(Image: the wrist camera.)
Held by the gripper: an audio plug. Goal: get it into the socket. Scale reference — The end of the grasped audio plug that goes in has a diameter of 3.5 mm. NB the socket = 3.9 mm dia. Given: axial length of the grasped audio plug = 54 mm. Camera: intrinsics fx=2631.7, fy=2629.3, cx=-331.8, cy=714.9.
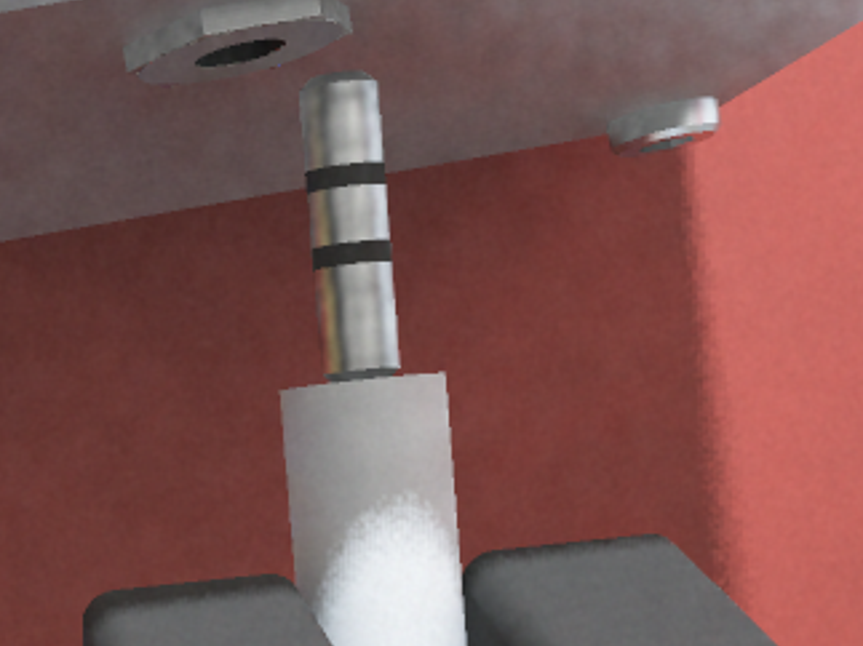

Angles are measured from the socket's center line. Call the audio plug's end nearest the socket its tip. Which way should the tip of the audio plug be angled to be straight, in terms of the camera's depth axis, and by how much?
Away from the camera, 3°
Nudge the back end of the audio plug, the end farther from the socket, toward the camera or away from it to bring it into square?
Toward the camera
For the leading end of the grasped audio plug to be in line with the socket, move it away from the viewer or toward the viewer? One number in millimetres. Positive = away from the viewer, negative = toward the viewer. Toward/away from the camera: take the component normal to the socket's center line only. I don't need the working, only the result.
-8
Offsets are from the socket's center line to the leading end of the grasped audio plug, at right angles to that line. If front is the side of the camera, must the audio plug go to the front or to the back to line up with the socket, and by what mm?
To the front, 8 mm.
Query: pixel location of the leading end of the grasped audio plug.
(337, 75)
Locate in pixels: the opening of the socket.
(239, 52)
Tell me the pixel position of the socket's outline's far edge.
(242, 61)
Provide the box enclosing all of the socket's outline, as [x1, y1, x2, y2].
[194, 37, 285, 66]
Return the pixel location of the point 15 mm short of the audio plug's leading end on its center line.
(363, 404)
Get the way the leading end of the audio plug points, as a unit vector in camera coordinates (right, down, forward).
[-0.10, -0.99, -0.07]
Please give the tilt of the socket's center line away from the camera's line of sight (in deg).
78
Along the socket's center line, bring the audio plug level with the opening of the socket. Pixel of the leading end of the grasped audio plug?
(336, 69)
